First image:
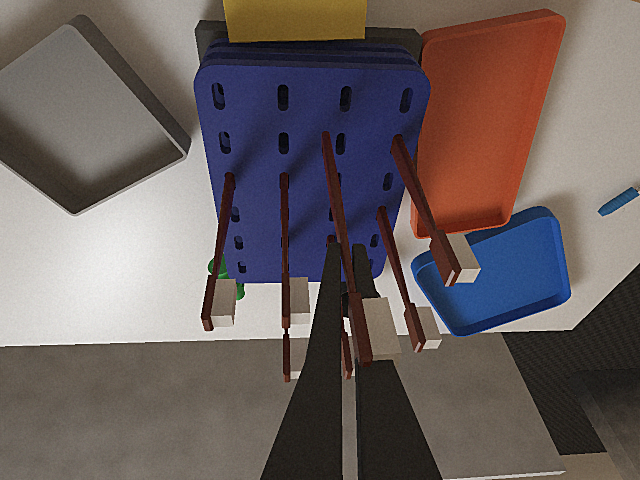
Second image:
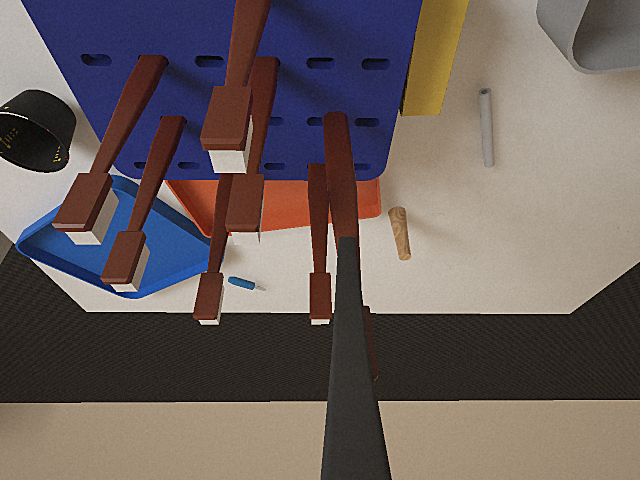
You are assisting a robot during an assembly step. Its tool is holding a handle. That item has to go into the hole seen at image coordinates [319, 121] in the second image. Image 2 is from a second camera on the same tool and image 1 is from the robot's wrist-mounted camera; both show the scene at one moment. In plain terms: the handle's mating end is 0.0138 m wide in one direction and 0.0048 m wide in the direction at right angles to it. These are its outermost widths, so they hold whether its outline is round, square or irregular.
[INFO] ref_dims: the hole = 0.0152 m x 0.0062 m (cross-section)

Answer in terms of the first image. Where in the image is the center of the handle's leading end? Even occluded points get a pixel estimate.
[325, 138]
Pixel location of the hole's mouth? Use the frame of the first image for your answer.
[340, 144]
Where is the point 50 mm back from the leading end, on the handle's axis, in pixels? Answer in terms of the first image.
[333, 188]
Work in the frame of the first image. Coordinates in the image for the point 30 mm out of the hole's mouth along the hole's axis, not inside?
[347, 172]
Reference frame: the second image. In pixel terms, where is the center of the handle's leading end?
[334, 113]
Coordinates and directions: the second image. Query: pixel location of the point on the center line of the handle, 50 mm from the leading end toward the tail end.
[340, 177]
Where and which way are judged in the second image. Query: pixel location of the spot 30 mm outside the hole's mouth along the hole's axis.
[320, 155]
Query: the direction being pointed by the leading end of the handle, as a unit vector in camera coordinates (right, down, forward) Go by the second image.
[-0.04, -0.80, 0.60]
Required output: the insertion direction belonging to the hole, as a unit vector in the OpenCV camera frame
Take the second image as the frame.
[-0.01, -0.80, 0.59]
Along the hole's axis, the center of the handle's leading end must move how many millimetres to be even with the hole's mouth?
7.6 mm
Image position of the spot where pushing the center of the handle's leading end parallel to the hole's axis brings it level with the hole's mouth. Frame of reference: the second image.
[334, 105]
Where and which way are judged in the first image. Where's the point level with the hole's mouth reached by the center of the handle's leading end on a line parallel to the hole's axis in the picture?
[324, 132]
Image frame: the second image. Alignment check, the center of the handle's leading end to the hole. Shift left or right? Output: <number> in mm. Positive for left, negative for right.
8.8
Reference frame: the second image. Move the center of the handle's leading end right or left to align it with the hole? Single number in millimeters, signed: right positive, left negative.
-8.8
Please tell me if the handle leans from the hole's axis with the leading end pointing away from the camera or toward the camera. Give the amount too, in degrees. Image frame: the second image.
0°
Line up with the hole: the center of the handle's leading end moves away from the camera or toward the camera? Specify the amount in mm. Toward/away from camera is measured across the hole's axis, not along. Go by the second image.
away, 10.3 mm
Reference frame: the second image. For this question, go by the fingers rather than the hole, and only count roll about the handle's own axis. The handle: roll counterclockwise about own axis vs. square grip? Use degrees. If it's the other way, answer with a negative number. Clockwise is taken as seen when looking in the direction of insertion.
2
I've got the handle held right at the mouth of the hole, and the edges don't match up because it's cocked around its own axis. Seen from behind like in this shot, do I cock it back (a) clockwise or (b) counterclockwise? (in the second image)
a
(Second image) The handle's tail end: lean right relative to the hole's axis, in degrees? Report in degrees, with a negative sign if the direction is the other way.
1
